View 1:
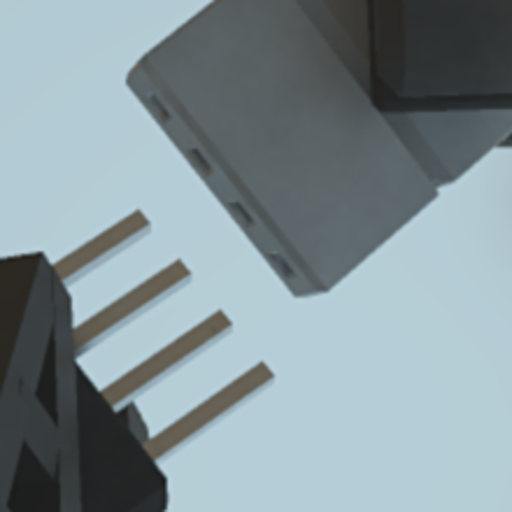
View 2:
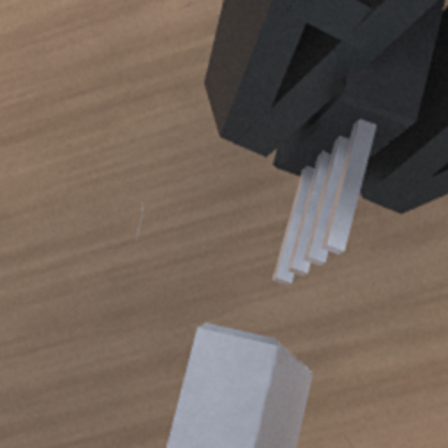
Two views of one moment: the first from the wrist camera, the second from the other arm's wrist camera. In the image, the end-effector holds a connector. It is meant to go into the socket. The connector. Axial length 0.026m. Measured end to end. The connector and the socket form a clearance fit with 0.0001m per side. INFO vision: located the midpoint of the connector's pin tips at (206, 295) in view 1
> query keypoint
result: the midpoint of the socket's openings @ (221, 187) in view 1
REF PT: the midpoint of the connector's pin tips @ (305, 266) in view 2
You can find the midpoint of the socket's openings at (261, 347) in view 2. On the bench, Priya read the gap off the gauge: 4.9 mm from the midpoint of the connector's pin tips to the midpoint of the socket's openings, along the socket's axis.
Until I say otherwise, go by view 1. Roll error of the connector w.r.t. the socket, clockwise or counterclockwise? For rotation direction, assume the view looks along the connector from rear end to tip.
Counterclockwise
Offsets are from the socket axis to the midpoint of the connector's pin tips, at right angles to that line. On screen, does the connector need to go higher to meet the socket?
Yes
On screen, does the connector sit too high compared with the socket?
No
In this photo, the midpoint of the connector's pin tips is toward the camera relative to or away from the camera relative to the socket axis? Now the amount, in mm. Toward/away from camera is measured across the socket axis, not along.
1.9 mm toward
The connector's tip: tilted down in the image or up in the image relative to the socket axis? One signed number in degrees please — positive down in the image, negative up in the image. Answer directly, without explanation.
+6
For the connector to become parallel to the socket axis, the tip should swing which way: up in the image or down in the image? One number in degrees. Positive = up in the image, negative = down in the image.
+6
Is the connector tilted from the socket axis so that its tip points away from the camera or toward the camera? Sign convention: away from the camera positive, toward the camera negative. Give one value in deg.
+1
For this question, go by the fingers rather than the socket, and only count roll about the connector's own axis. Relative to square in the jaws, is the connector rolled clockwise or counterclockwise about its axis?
Clockwise
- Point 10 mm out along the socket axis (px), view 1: (77, 306)
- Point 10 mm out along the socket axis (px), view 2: (299, 192)
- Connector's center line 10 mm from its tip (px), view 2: (345, 116)
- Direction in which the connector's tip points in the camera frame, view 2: [-0.25, 0.90, -0.36]
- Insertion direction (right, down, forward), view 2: [-0.23, 0.94, -0.26]
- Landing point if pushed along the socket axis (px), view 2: (286, 347)
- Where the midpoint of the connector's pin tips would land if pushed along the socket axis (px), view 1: (275, 236)
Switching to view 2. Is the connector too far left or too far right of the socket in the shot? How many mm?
Right, 1.5 mm
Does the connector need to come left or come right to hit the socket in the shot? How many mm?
Left, 1.5 mm
